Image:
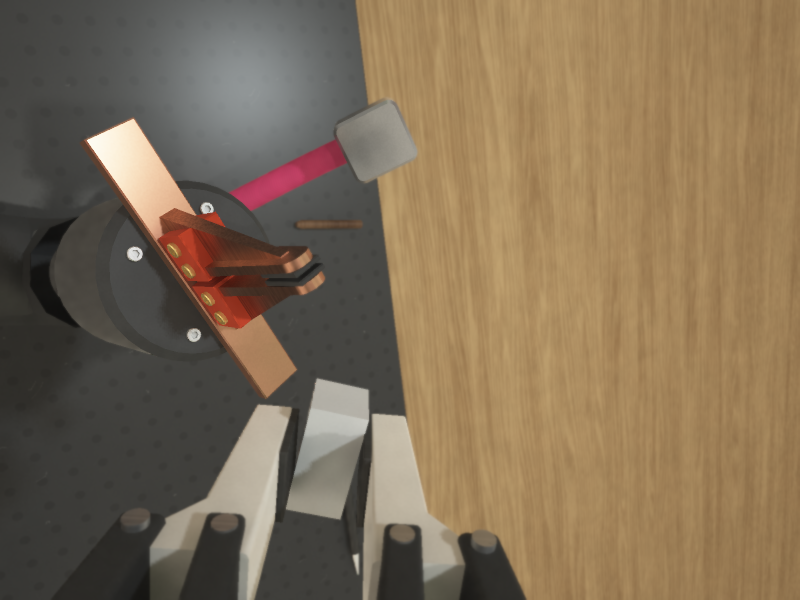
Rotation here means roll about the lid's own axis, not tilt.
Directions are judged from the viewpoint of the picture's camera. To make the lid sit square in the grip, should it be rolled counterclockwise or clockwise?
counterclockwise

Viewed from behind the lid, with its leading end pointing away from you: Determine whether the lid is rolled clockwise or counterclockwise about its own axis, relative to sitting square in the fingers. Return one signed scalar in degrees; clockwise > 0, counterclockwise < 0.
+9

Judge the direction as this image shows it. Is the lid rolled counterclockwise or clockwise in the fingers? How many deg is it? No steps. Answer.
9° clockwise

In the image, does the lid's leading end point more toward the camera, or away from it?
away
